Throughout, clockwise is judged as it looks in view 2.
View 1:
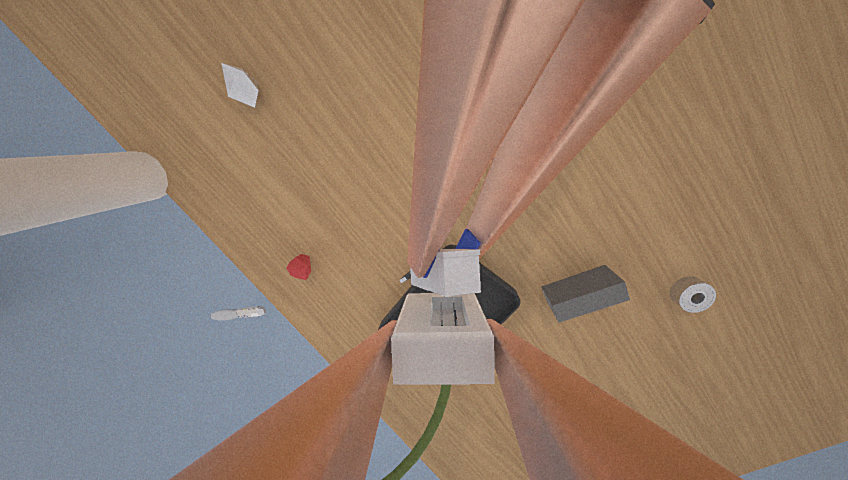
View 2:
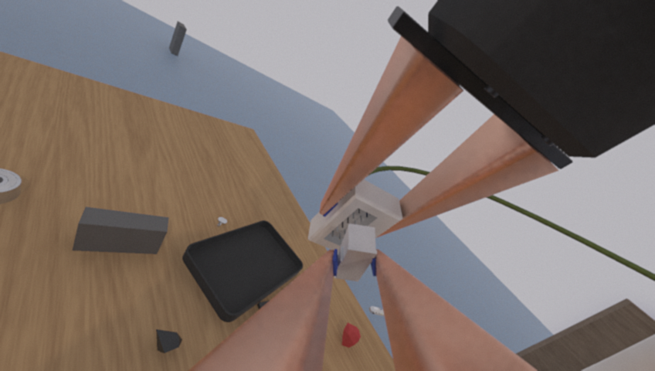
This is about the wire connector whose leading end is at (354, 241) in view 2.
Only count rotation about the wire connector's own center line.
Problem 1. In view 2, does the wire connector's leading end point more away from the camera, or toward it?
Away
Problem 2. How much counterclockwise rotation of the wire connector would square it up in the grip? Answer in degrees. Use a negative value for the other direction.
14
